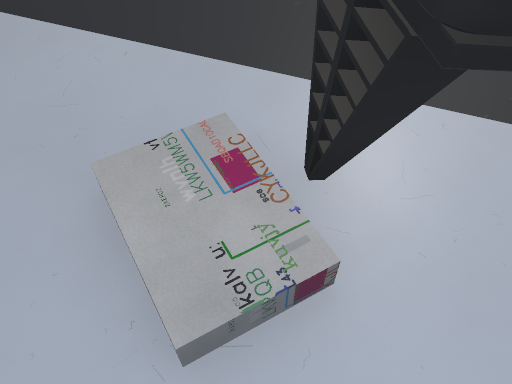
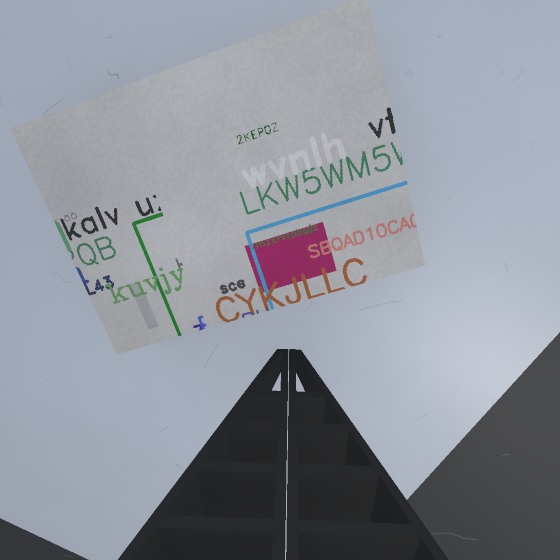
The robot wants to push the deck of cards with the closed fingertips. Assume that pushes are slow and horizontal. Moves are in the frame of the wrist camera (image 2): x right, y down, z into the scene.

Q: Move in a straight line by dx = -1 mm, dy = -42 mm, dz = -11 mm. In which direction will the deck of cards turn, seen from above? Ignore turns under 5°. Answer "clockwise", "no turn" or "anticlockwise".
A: anticlockwise

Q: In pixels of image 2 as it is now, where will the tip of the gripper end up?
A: (286, 213)

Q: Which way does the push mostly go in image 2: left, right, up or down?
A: up

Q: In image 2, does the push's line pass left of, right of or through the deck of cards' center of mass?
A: Right of it
